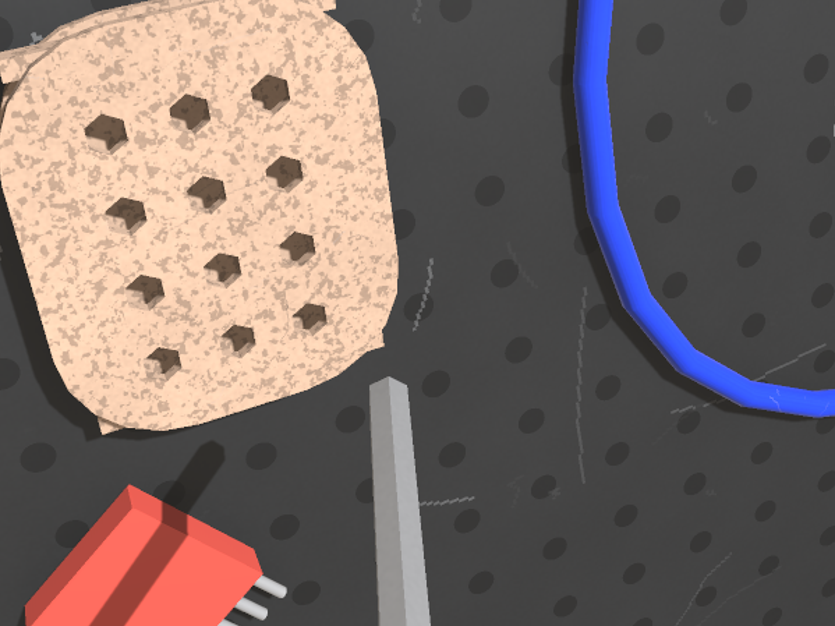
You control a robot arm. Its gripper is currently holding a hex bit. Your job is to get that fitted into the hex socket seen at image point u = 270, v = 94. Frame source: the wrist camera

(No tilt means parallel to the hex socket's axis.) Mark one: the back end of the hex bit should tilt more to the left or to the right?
right

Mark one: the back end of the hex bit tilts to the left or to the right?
left

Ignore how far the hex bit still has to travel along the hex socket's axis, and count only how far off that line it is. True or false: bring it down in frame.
False

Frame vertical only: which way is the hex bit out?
Toward the bottom

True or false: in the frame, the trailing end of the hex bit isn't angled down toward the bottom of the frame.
False

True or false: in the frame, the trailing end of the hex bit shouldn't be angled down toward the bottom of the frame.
True

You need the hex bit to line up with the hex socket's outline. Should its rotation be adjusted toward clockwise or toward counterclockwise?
It should be adjusted toward counterclockwise.

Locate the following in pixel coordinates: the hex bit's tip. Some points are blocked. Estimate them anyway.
(388, 392)

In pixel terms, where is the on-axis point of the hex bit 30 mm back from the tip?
(402, 594)

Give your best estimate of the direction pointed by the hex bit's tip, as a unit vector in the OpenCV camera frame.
[0.00, -0.41, 0.91]

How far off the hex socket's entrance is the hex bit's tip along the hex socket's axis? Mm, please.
33.3 mm

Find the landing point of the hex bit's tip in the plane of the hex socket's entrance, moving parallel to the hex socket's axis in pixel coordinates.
(305, 270)

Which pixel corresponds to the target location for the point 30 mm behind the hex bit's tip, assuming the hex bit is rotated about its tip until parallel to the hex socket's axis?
(505, 567)

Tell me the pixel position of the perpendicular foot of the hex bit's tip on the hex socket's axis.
(351, 183)

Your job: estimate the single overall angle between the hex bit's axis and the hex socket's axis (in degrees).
19 degrees
